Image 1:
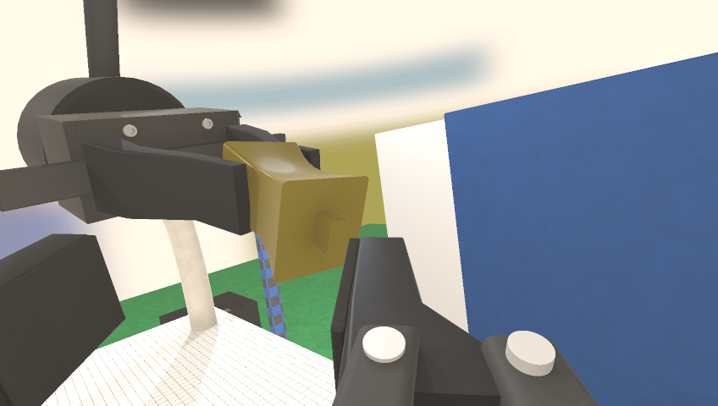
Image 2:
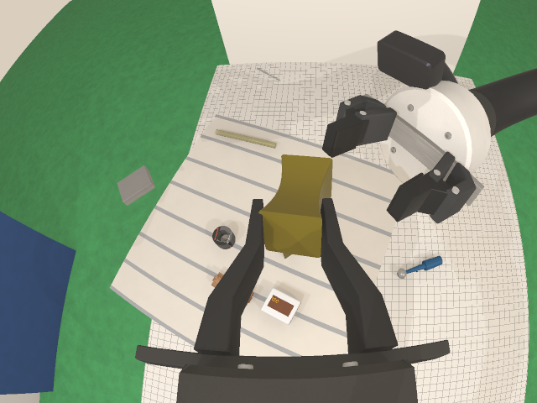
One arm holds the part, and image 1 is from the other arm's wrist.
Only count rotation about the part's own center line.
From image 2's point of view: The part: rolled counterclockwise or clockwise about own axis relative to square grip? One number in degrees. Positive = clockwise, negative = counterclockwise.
-5
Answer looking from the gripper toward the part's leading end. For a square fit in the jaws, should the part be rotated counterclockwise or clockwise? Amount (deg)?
5° clockwise
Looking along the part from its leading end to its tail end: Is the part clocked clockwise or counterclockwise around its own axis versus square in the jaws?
clockwise
